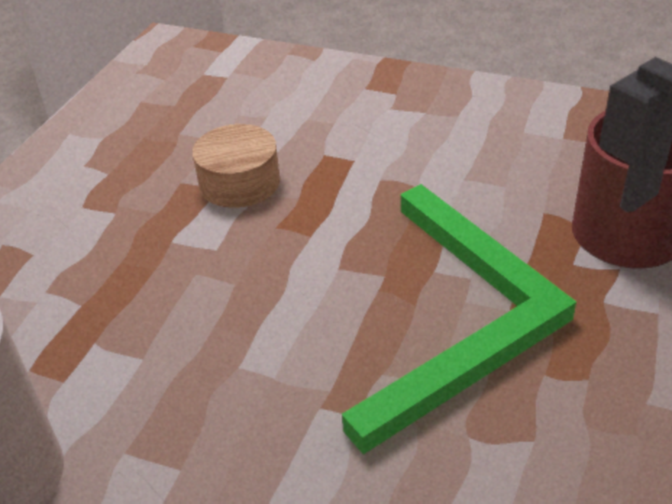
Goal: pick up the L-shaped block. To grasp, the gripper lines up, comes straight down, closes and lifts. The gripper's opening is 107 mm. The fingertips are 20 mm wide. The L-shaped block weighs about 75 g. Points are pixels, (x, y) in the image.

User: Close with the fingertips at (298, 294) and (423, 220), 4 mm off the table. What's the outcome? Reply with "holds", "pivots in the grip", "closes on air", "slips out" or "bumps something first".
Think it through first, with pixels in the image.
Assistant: Way in: a finger hits the L-shaped block at (418, 199).
Answer: bumps something first
